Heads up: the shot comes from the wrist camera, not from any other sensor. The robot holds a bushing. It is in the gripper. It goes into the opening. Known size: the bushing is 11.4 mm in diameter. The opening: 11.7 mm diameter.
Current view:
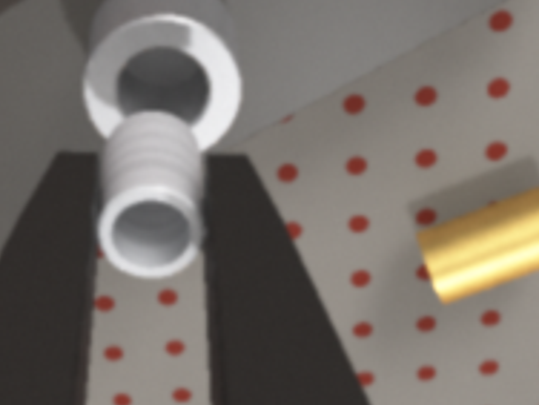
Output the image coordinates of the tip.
(152, 155)
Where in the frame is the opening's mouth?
(162, 92)
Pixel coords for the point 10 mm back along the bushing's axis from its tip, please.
(151, 197)
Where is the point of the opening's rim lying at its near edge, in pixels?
(163, 49)
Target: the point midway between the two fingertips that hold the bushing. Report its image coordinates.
(151, 191)
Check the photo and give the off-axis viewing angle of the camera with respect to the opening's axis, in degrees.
26
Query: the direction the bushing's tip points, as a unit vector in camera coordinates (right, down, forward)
[0.02, -0.53, 0.85]
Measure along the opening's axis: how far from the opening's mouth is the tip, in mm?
12 mm
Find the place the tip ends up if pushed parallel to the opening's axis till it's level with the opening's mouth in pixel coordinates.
(152, 111)
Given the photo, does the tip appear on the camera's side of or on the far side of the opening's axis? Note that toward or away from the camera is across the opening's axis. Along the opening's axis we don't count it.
Far side
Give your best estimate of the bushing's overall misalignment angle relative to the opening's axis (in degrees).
0
